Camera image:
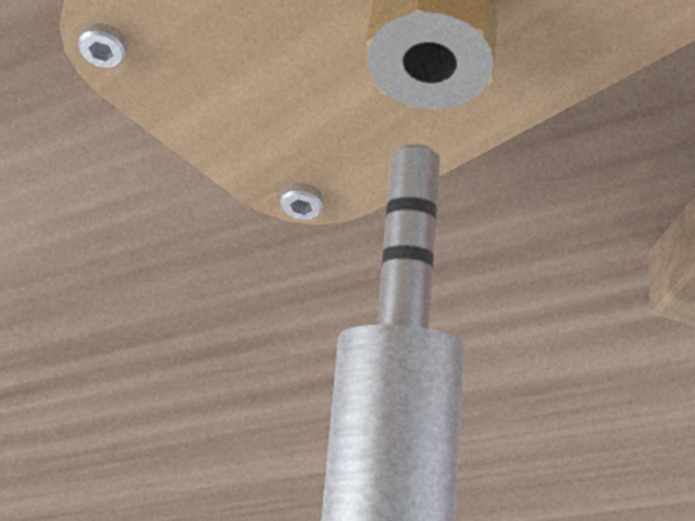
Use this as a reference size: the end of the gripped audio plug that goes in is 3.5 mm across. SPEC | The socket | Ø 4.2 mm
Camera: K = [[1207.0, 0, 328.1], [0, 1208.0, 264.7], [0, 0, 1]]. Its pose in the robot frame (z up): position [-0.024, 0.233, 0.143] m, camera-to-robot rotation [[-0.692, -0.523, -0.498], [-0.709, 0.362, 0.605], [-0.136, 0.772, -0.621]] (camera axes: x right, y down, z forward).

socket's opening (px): [429, 62]
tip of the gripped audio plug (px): [416, 151]
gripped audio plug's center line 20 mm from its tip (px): [394, 431]
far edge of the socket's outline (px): [427, 83]
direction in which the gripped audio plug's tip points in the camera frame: [0.09, -0.94, 0.32]
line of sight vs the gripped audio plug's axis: 66°
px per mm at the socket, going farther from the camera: 10.0
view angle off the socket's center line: 41°
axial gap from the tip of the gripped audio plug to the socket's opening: 10 mm
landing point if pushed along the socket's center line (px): [428, 53]
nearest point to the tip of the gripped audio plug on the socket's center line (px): [417, 160]
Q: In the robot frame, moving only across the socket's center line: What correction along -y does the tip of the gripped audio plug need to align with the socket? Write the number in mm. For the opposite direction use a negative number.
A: -1
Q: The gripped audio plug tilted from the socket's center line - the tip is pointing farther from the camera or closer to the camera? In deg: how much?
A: closer, 20°
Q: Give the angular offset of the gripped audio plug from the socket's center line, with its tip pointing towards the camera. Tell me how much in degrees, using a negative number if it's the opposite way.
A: 20
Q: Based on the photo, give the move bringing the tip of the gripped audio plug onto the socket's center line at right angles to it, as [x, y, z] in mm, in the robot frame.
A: [-0.8, 0.5, 0.0]
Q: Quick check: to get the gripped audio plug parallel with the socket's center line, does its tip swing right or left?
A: right
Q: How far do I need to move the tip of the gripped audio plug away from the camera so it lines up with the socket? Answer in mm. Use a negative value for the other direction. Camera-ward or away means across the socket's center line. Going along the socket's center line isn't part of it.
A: 1
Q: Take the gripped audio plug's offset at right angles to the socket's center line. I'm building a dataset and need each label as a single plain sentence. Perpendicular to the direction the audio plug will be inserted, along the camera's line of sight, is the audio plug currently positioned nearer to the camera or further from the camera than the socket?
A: It is positioned nearer to the camera.
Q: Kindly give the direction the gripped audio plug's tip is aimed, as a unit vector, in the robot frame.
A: [0.27, -0.21, -0.94]
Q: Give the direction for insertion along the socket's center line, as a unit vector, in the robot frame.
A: [0.00, 0.00, -1.00]
